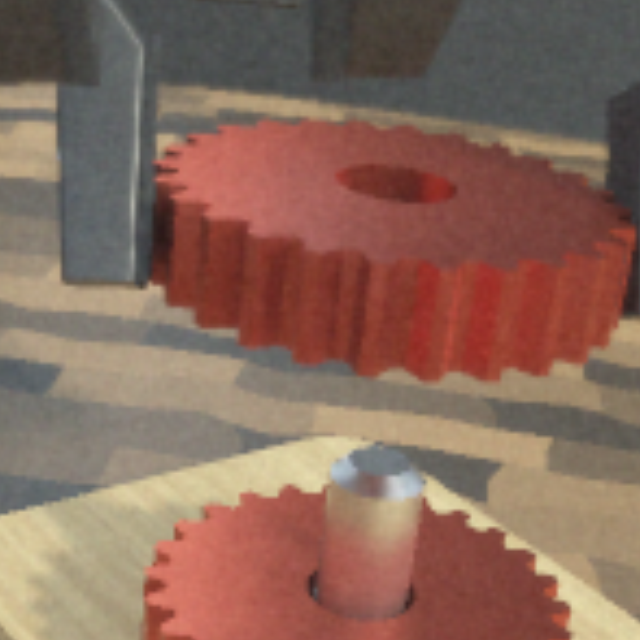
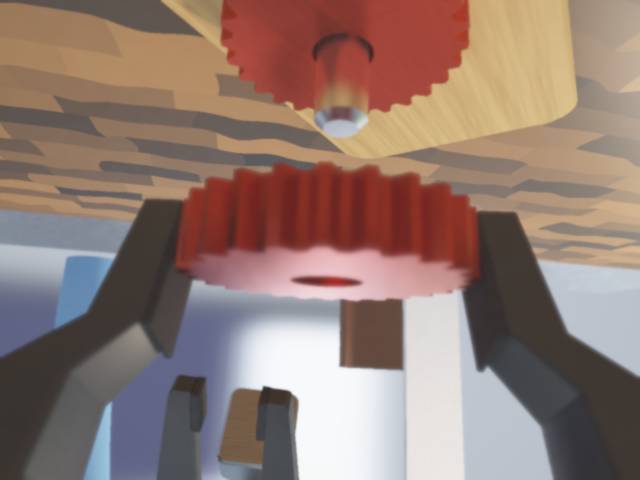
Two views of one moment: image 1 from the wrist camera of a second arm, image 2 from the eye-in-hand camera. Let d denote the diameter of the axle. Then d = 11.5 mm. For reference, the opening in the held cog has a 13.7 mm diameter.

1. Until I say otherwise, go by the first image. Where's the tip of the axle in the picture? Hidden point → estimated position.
(380, 461)
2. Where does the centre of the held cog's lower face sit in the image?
(384, 282)
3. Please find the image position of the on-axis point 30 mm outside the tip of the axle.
(413, 221)
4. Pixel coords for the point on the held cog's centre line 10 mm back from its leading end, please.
(394, 199)
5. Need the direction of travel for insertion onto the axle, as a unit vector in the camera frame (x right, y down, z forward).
[-0.07, 0.85, 0.52]
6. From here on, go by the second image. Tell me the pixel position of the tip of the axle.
(340, 129)
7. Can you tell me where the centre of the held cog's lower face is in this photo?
(328, 220)
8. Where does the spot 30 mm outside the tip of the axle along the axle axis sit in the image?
(335, 268)
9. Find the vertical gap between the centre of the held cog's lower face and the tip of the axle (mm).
21.3
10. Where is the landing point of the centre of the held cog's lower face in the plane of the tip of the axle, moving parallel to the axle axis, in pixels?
(332, 120)
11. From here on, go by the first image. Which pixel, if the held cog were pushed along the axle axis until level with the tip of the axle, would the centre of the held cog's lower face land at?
(362, 446)
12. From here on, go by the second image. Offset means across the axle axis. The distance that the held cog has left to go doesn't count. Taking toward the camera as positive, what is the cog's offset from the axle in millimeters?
3.5 mm
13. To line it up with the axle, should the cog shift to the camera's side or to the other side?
the other side
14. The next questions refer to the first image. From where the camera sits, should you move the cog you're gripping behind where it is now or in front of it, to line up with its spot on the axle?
In front
